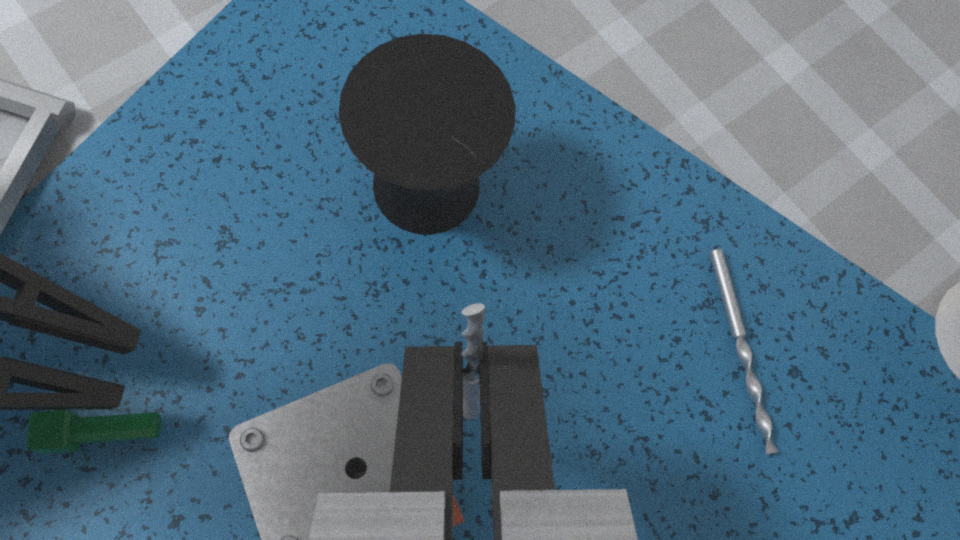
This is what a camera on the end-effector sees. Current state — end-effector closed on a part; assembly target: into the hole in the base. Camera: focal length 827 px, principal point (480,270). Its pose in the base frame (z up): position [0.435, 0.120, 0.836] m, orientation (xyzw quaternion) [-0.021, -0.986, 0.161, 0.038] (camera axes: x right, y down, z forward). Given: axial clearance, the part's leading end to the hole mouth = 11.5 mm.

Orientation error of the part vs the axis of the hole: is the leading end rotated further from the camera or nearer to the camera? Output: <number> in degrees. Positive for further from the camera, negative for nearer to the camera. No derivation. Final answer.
1

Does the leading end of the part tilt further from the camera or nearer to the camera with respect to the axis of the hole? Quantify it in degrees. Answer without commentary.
1 degree further

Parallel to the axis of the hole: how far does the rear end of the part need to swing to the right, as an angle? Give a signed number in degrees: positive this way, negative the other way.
-1

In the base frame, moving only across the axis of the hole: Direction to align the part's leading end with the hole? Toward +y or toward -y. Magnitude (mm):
9.4 mm +y

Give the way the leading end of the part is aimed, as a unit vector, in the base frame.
[-0.04, 0.13, -0.99]

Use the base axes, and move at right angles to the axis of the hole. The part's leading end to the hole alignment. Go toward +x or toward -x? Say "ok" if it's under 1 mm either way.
+x

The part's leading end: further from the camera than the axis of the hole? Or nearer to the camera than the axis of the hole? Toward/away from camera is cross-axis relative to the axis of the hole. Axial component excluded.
Further

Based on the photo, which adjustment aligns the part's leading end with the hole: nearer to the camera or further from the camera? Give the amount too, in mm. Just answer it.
2.7 mm nearer

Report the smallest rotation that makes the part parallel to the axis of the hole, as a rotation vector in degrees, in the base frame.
[1, 1, 0]

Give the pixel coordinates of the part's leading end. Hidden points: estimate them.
(470,411)

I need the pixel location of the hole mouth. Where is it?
(355,468)

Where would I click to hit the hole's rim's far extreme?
(353,457)

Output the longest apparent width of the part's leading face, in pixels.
14

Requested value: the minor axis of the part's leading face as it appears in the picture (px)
13

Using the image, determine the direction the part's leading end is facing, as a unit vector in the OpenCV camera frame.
[-0.02, 0.44, 0.90]

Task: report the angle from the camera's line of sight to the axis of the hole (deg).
15

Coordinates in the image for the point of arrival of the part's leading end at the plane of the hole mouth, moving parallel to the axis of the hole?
(470,424)

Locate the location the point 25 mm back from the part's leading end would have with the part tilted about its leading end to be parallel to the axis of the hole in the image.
(469,377)

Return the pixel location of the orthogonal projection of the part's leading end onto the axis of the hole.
(349,456)

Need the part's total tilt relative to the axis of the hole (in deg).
1
